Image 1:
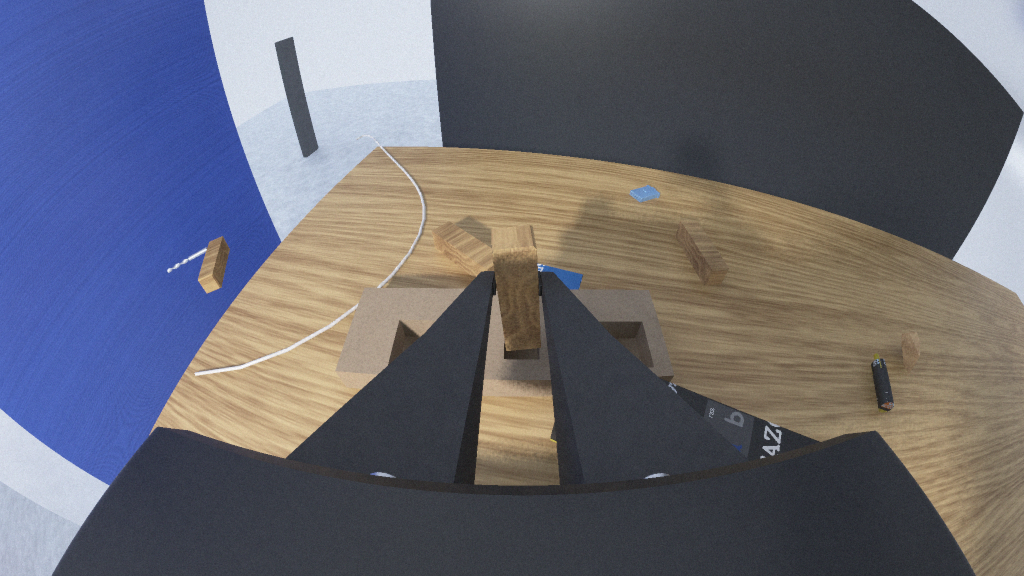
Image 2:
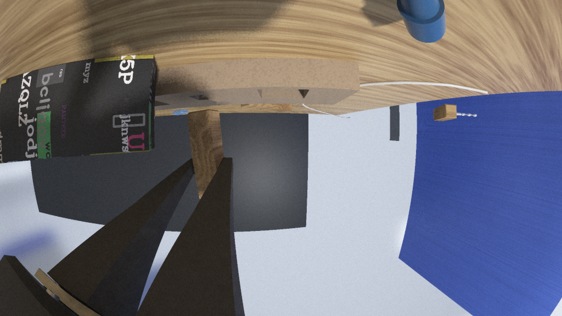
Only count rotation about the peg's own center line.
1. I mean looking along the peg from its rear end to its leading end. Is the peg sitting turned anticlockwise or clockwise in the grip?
anticlockwise
